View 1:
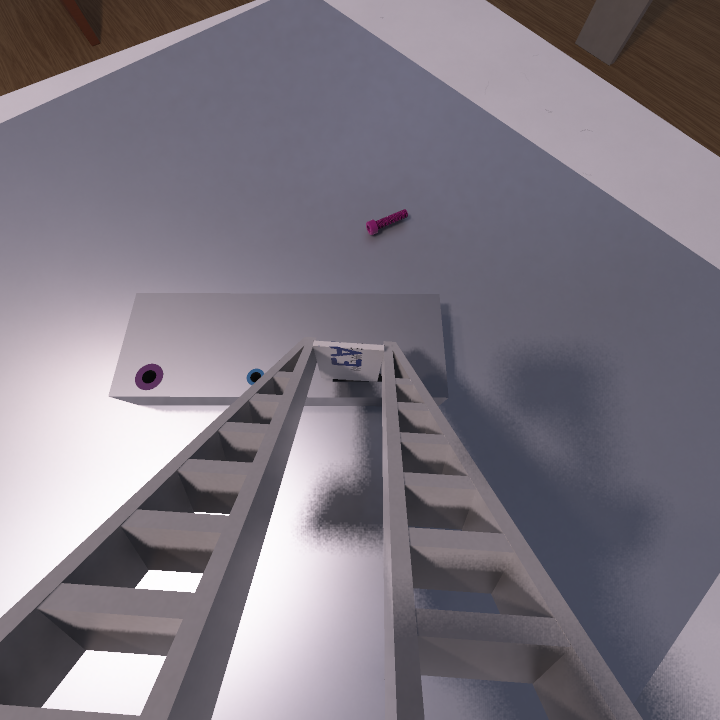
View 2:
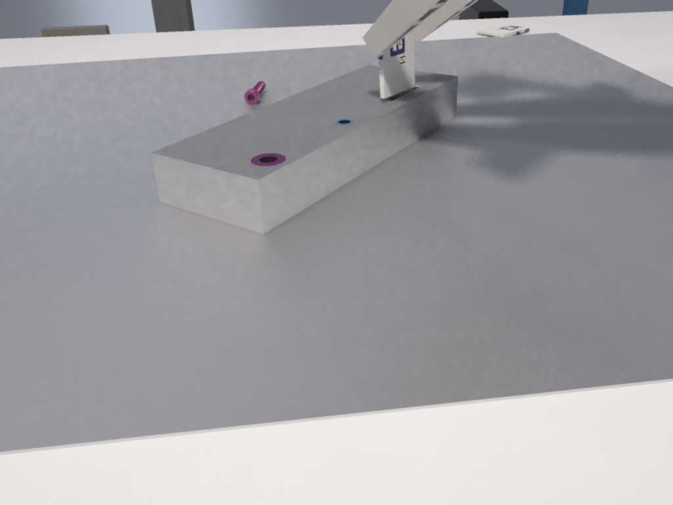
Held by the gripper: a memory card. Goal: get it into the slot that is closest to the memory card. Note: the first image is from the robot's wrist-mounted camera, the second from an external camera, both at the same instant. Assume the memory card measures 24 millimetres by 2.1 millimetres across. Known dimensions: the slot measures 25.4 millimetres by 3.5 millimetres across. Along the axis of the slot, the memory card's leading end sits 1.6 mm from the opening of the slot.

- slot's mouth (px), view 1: (362, 377)
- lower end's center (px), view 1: (349, 377)
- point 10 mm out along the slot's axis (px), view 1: (362, 370)
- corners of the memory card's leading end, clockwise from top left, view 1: (321, 373), (377, 377), (377, 381), (321, 378)
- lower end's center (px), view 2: (398, 92)
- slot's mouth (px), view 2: (403, 92)
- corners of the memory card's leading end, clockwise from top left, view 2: (380, 98), (411, 86), (415, 86), (384, 98)
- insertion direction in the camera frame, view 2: [0.04, 0.87, 0.49]
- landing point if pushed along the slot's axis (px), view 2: (398, 96)
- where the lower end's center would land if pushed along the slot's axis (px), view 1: (349, 378)

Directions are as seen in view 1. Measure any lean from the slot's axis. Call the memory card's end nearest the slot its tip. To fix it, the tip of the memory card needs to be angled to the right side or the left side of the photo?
It needs to be angled to the right side.

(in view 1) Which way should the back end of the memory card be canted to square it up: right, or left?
It should be canted left.

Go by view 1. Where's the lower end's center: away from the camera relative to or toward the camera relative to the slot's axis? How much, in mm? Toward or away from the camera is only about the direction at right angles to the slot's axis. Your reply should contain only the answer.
toward, 0.2 mm

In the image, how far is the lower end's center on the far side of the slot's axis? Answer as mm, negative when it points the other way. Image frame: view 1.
-0.2

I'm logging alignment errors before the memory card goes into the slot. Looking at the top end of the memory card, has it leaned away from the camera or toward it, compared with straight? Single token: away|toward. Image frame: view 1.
away

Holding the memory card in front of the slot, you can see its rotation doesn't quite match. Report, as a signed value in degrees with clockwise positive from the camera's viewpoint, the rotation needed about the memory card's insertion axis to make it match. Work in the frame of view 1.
-3 degrees

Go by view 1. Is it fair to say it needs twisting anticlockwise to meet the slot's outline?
Yes
